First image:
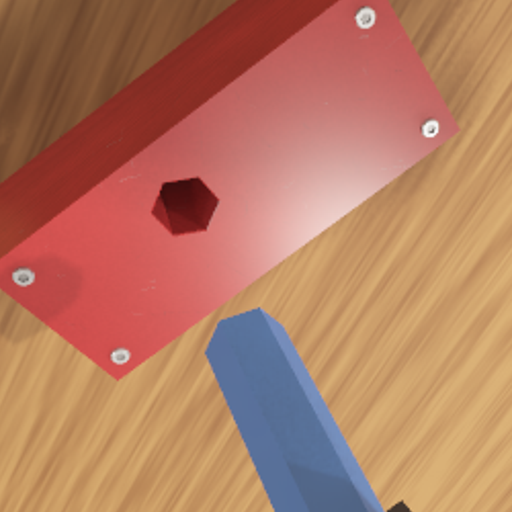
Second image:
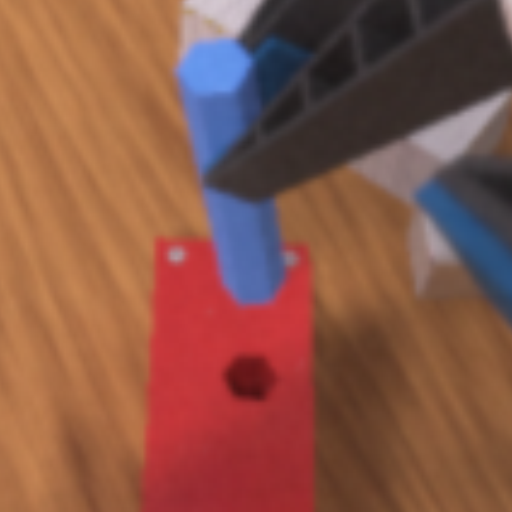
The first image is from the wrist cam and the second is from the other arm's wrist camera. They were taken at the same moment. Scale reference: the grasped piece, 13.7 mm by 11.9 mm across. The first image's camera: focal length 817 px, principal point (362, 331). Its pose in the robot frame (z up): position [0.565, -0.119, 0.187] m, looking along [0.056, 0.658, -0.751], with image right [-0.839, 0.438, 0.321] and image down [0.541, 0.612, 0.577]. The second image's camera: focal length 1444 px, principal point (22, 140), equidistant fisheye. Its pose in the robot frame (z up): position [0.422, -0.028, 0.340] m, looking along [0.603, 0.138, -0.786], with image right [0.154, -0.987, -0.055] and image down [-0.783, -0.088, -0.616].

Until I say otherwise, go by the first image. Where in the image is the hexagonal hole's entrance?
(185, 207)
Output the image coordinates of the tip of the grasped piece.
(243, 338)
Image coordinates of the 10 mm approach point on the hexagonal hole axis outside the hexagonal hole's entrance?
(193, 230)
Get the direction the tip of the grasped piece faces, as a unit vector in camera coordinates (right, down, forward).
[-0.42, -0.65, 0.63]
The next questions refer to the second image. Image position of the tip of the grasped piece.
(254, 280)
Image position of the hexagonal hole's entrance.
(250, 376)
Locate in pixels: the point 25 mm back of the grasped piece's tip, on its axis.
(243, 216)
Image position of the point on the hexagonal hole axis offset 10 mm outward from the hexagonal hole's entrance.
(254, 356)
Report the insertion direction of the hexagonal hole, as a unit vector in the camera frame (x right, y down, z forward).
[0.05, 0.62, 0.79]
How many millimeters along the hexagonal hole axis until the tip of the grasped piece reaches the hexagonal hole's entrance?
44.7 mm
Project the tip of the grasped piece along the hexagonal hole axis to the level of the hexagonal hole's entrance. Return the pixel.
(240, 380)
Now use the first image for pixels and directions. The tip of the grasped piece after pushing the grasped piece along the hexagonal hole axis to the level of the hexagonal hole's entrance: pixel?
(198, 212)
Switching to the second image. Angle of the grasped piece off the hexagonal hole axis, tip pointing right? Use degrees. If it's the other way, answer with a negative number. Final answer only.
+10
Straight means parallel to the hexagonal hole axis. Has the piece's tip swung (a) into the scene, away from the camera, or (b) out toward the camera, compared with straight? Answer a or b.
a
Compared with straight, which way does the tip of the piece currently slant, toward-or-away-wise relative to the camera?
Away from the camera
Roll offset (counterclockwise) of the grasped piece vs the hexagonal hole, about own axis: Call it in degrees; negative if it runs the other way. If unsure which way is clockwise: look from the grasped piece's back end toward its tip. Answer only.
+4
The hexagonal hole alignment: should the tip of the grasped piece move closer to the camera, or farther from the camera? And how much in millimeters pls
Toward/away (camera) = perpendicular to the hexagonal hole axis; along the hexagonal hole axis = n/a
1.5 mm farther
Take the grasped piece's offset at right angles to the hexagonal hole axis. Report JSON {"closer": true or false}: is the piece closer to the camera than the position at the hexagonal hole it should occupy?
{"closer": true}
